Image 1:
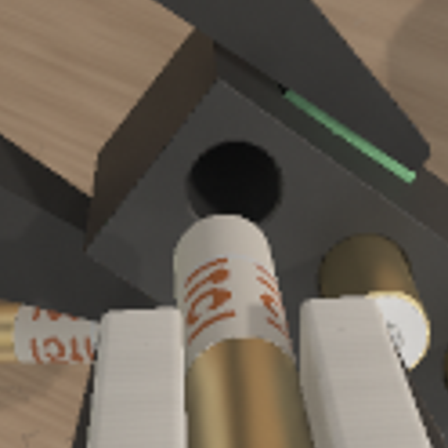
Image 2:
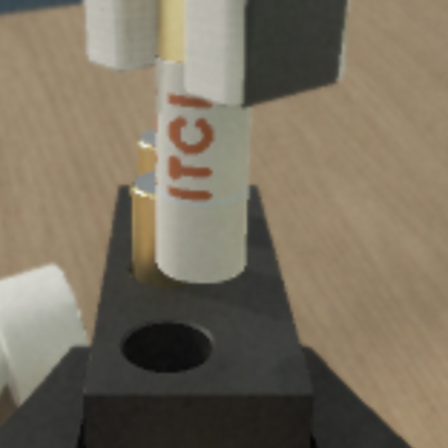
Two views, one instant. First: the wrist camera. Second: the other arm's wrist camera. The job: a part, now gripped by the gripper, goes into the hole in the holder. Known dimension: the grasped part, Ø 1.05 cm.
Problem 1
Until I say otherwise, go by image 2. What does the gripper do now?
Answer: Move the part 4.0 mm left and 0.7 mm toward the camera. Then guide it straight in.
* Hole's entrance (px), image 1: [234, 188]
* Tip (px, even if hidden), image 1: [221, 258]
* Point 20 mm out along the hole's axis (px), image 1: [245, 265]
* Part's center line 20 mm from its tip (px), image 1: [236, 358]
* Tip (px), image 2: [200, 265]
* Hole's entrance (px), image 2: [167, 344]
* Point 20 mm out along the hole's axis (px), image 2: [167, 194]
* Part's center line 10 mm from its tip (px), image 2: [202, 186]
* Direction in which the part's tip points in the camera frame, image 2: [-0.01, 0.94, 0.34]
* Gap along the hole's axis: 10.6 mm
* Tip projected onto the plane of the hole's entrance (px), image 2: [199, 341]
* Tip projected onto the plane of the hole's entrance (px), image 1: [217, 217]

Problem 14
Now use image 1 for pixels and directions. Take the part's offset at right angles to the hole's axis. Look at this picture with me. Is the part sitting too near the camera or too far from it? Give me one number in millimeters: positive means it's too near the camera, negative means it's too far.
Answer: -3.3 mm

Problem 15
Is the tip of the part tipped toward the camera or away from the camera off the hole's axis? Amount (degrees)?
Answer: 2 degrees toward
